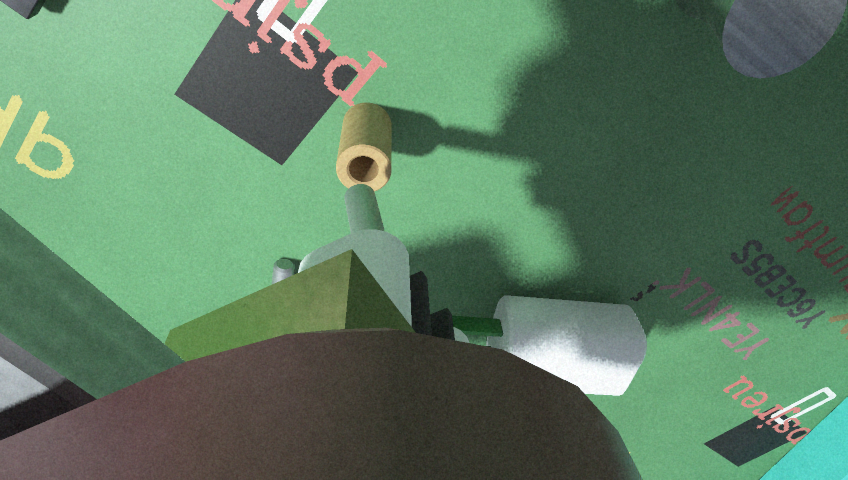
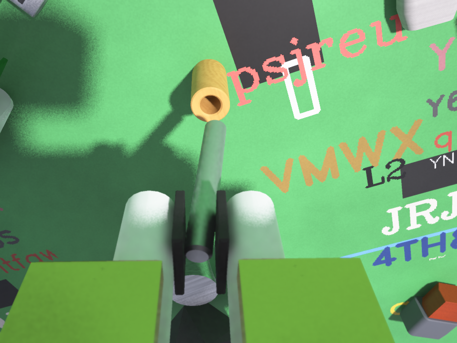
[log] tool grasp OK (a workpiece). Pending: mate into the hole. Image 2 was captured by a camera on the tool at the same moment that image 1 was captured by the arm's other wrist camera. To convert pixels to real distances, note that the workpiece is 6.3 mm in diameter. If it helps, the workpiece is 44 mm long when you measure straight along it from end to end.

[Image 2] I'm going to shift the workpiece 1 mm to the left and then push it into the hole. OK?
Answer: No. Swing the workpiece's tail end 7° to the right and 7° nearer to the camera, pivoting on its tip. Then make that move, and guide it straight in.
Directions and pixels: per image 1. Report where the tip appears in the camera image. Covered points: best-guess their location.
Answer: [359, 194]
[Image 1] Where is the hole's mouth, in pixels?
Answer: [363, 170]
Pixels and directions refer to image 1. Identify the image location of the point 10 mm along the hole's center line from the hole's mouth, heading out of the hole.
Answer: [361, 194]
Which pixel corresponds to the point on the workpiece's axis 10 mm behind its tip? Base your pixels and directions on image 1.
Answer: [366, 224]
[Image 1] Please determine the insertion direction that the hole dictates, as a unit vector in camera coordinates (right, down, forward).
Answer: [-0.05, -0.61, 0.79]
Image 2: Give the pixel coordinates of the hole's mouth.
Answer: [210, 105]
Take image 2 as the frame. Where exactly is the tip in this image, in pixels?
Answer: [215, 126]
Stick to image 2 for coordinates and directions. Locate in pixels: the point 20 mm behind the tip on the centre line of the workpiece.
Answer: [208, 176]
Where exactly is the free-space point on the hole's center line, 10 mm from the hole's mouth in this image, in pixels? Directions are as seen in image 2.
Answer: [211, 122]
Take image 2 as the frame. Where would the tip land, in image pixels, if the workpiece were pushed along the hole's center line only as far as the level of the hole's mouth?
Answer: [214, 106]
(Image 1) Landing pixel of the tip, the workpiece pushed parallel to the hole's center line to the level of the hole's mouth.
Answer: [361, 165]
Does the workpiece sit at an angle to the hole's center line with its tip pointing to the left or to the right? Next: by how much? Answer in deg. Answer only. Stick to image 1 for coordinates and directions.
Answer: 10° left
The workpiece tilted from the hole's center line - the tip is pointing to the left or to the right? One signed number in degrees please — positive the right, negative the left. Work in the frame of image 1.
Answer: -10
